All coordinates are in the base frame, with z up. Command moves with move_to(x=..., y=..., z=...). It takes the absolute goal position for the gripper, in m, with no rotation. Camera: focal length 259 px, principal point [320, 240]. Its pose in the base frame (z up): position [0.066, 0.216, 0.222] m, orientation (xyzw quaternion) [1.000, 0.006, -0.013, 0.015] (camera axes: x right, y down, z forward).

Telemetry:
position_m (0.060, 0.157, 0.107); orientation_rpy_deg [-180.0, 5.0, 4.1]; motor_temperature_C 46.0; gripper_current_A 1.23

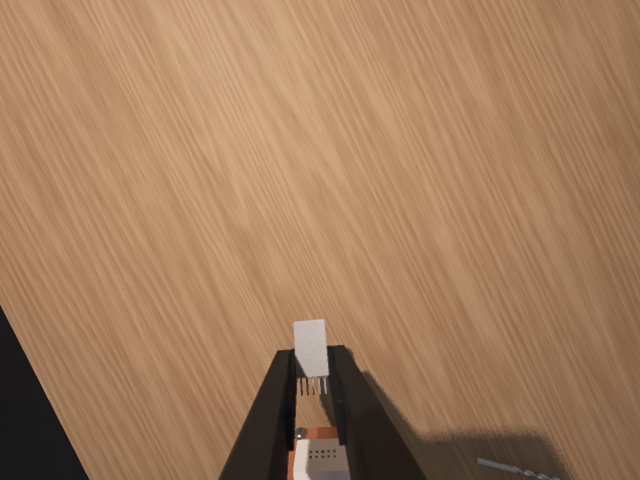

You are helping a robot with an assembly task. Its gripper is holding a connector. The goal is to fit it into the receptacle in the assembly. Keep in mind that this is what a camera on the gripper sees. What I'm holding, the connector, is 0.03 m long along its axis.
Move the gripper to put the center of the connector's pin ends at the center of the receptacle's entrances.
move_to(x=0.064, y=0.131, z=0.107)
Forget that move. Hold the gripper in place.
move_to(x=0.060, y=0.157, z=0.107)
